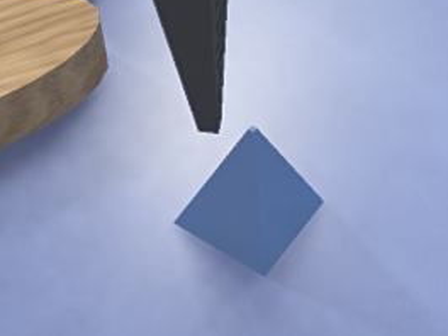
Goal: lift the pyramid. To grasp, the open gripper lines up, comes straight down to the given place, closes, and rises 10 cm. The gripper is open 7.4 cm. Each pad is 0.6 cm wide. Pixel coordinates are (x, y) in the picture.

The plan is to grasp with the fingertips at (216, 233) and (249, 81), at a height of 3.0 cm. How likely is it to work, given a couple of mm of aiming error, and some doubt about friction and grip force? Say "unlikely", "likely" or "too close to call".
too close to call
